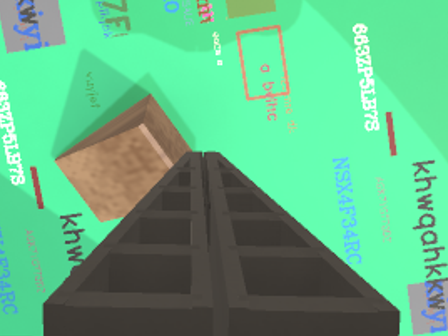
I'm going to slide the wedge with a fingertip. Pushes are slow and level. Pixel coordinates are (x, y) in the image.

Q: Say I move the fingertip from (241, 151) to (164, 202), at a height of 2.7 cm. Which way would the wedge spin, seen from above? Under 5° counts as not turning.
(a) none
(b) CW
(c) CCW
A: b
